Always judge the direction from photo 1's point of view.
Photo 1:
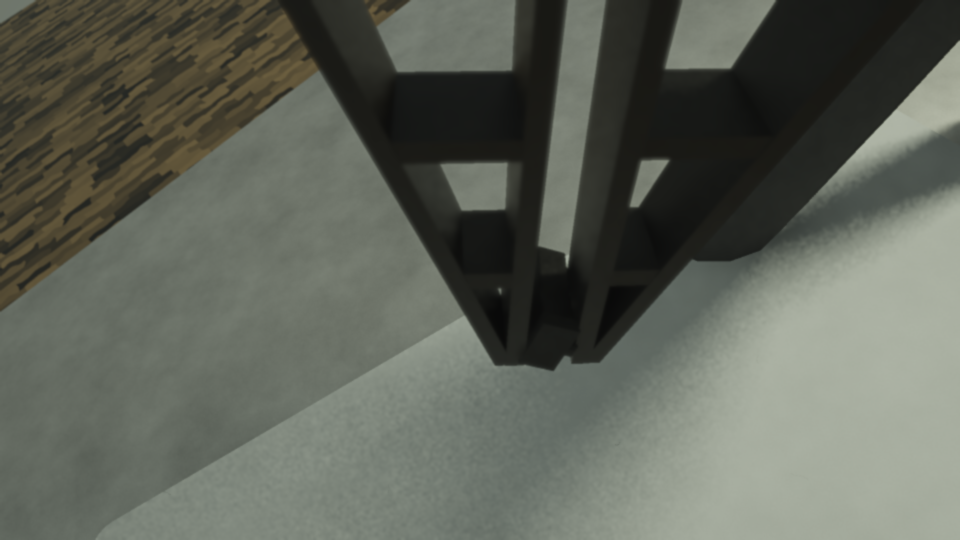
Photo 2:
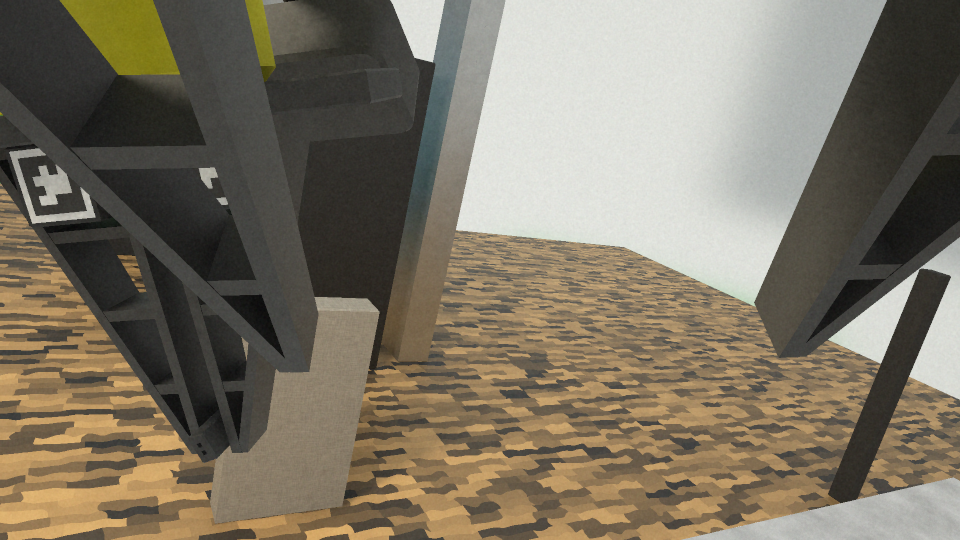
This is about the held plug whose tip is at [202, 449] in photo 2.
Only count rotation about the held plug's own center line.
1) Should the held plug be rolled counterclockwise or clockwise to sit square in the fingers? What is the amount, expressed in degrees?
18 deg counterclockwise

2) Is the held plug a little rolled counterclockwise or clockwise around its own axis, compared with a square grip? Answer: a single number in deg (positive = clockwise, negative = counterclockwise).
18
